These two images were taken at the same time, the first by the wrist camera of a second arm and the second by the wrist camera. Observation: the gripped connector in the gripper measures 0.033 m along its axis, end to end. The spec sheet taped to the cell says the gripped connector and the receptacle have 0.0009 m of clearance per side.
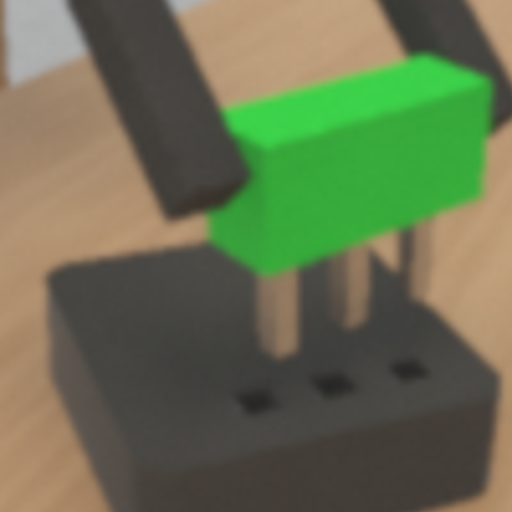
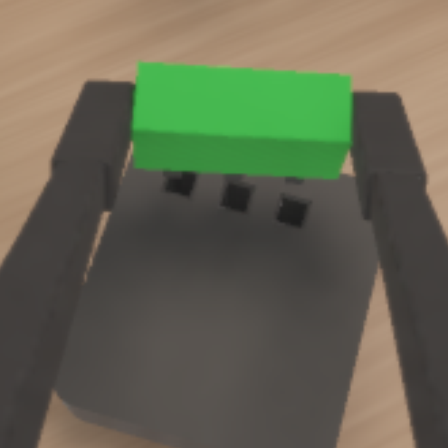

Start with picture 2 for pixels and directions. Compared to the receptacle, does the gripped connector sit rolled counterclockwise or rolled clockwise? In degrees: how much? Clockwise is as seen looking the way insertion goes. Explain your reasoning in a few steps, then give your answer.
Across its lower end, its midline runs from (163, 168) to (302, 175)
Matched to the receptacle, that would run from (167, 152) to (300, 191)
So it's rolled about 14° counterclockwise
Final answer: 14° counterclockwise
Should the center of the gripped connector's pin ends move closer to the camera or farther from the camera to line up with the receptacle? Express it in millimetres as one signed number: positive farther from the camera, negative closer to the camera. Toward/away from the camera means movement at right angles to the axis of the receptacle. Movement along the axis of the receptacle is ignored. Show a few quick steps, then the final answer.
Picture 2: lower end at (233, 172), receptacle at (236, 196)
Picture 1: lower end at (348, 319), receptacle at (336, 382)
Let g be the gap along the axis, d the offset away from picture 2's camera, and s the offset to the right in picture 2
s ≈ -0.7 mm
In picture 2 it looks 4.7 mm out along the axis: 0.35 g + 0.94 d = 4.7
In picture 1 it looks 8.8 mm out along the axis: 0.84 g - 0.41 d - 0.36 s = 8.8
Solving: g = 10.7 mm, d = 1.0 mm
Final answer: -1.0
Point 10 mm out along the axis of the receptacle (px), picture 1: (339, 321)
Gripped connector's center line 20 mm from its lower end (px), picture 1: (350, 188)
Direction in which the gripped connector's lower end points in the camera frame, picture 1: [-0.02, 0.90, 0.43]
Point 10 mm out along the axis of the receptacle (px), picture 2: (237, 178)
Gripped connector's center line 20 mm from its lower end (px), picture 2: (239, 132)
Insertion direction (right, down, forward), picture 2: [-0.05, 0.45, 0.89]
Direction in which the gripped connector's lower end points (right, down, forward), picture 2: [-0.10, 0.43, 0.90]
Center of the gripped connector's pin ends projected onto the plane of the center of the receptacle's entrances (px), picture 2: (233, 191)
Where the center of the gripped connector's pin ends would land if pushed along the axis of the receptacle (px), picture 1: (344, 383)
